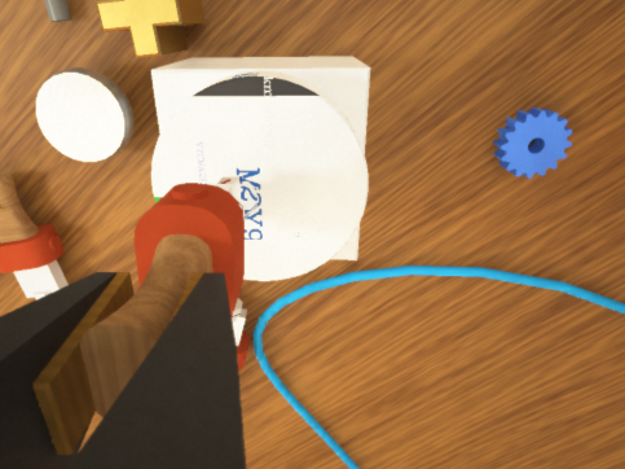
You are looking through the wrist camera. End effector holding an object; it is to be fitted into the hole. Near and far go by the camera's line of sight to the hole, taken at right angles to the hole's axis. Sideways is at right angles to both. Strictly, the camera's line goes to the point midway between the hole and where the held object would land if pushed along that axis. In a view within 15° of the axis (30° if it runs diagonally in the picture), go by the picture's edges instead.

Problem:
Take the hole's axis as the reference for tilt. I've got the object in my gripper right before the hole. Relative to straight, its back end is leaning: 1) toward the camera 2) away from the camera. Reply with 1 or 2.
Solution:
1

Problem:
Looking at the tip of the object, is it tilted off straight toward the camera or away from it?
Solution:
Away

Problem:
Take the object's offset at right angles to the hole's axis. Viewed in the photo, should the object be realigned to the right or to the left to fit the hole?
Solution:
Right

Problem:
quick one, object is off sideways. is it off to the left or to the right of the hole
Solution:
to the left

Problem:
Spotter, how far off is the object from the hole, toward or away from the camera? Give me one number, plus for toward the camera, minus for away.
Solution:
-1 mm

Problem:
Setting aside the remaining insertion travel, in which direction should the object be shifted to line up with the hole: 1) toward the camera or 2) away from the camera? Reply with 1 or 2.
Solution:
1

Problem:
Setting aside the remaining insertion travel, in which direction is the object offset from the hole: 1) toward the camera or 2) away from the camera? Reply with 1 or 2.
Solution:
2

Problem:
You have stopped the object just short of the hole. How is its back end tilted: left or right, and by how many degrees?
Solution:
Left, 3°
